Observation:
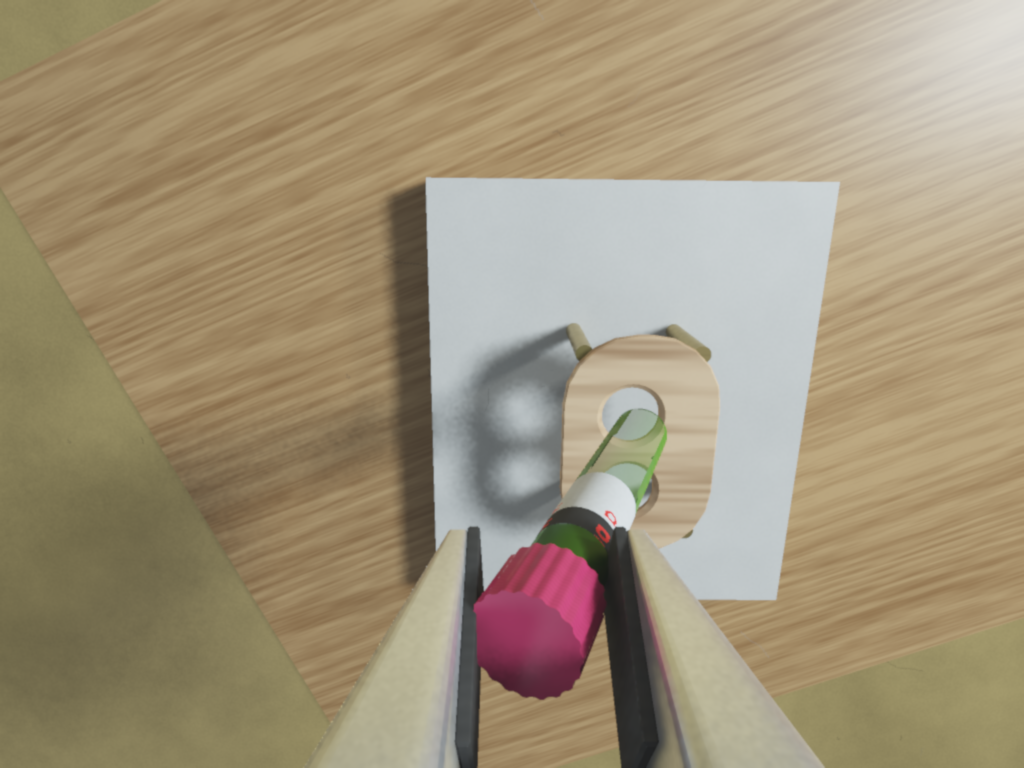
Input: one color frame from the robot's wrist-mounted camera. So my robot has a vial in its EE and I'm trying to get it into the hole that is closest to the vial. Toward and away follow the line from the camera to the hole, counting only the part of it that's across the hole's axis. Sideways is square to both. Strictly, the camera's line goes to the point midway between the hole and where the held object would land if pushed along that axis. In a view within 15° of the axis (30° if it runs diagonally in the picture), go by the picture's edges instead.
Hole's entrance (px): [631, 416]
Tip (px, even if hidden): [641, 432]
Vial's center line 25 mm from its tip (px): [617, 474]
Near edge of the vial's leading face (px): [631, 411]
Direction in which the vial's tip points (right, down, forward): [0.37, -0.27, 0.89]
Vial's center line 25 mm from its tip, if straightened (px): [666, 478]
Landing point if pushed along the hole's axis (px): [622, 398]

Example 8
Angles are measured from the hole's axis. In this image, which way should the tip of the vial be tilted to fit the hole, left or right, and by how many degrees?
Left, 19 degrees

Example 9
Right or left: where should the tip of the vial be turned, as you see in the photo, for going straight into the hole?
left

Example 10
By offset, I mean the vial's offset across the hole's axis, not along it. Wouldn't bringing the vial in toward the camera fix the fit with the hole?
No

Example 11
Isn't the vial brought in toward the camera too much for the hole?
Yes
